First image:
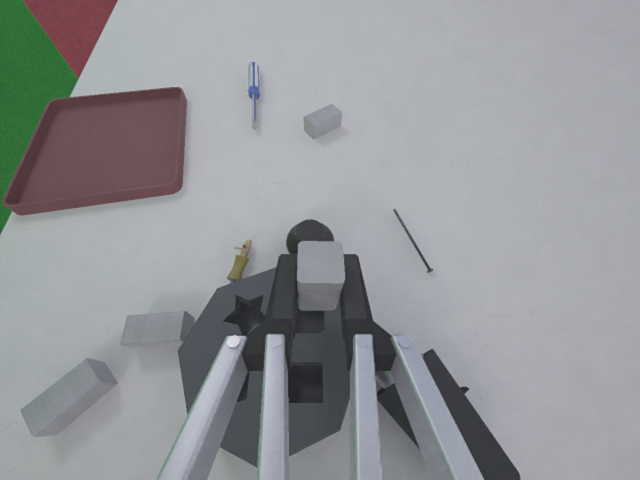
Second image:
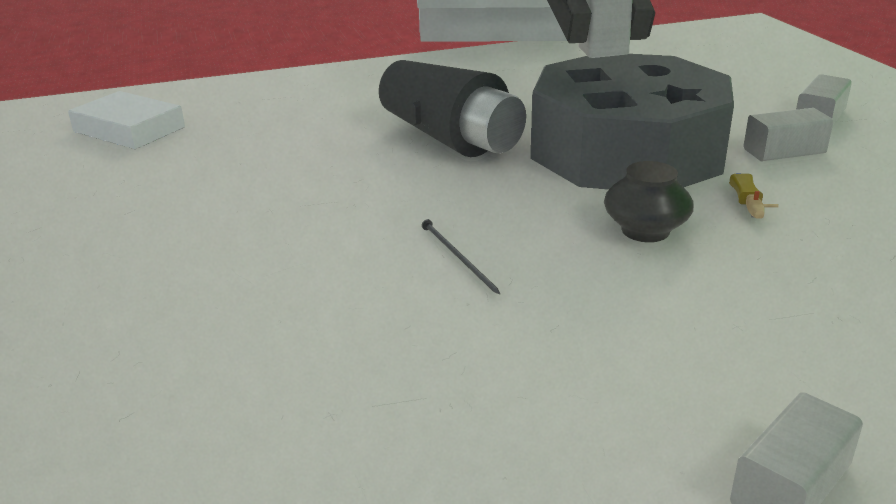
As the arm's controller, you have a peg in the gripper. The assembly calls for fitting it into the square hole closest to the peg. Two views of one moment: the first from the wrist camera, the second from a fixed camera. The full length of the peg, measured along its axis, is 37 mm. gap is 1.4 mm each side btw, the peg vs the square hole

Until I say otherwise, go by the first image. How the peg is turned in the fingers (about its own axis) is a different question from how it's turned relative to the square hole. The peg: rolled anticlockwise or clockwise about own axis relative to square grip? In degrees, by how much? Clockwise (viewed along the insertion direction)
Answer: Anticlockwise, 0.6°
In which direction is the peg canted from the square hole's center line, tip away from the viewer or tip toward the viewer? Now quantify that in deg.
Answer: 0.0°
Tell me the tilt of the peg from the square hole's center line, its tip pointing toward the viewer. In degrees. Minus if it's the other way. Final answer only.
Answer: 0.0
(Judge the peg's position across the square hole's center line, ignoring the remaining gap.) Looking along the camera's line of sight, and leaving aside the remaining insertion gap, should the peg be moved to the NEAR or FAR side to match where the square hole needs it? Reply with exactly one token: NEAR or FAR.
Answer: NEAR
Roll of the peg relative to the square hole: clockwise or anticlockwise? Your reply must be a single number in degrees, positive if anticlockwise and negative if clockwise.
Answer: 0.6
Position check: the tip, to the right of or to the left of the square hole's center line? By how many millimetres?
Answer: Right, 6.5 mm
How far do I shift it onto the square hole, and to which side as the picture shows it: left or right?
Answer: 6.5 mm to the left
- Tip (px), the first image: (317, 292)
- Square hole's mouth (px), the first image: (305, 313)
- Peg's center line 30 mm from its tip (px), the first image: (319, 268)
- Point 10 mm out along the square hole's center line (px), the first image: (305, 308)
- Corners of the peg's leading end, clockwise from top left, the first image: (299, 275), (334, 275), (336, 310), (298, 310)
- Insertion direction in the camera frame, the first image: [-0.01, 0.52, 0.86]
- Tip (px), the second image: (603, 49)
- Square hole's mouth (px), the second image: (610, 99)
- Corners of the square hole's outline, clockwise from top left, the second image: (581, 93), (624, 90), (639, 105), (594, 109)
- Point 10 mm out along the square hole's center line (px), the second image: (611, 79)
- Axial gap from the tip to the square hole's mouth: 26.5 mm
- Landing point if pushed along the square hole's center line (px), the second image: (599, 103)
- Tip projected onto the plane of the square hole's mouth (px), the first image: (316, 307)
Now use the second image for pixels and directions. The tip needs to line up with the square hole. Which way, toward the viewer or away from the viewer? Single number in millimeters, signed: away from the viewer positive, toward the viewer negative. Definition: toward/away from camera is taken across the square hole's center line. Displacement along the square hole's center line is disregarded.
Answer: 5.7
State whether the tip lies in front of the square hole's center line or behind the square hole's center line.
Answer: In front
